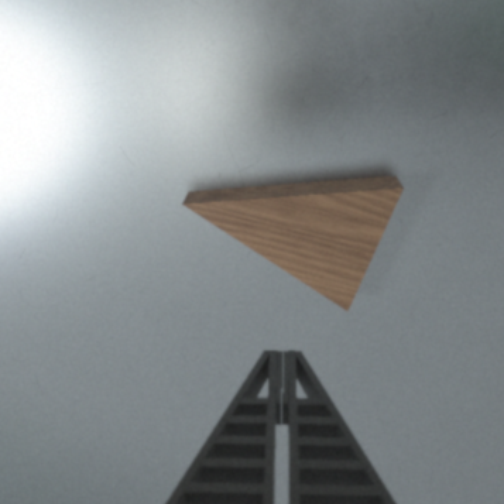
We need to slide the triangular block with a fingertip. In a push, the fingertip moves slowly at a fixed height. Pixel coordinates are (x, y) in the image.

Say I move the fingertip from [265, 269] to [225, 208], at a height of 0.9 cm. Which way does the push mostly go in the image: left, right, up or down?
up

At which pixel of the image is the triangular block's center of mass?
[311, 231]

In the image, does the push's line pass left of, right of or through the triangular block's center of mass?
Left of it

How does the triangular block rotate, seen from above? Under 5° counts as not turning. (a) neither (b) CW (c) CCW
b
